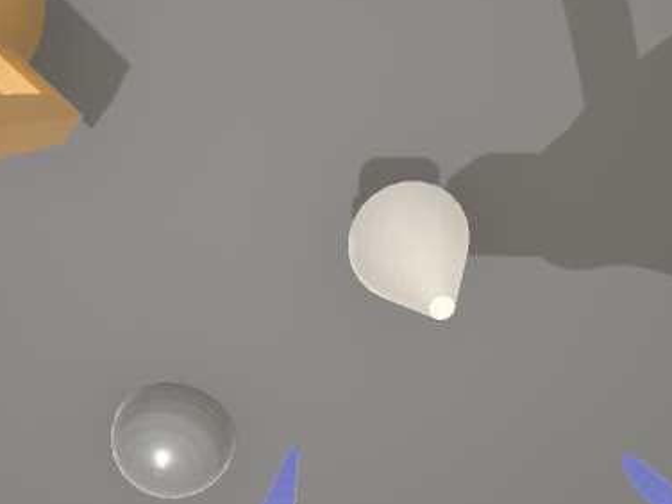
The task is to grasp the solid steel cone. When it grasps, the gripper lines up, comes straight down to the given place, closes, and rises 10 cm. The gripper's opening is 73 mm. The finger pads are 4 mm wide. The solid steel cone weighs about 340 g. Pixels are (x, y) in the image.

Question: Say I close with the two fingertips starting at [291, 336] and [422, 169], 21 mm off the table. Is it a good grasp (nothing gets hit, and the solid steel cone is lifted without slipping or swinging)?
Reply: No.
